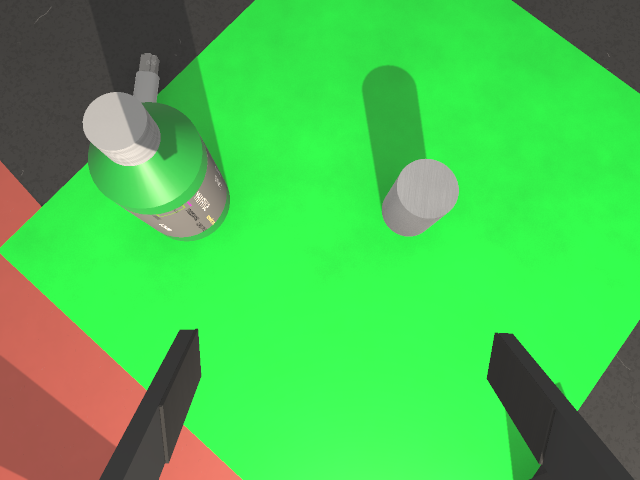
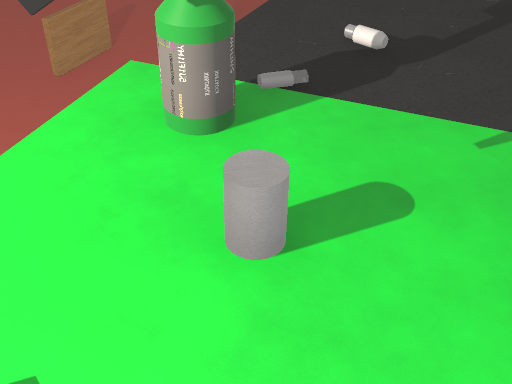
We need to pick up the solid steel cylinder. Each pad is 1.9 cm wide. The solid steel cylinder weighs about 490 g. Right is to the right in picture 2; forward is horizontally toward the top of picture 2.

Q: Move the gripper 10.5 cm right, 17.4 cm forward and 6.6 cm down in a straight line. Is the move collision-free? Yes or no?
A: Yes
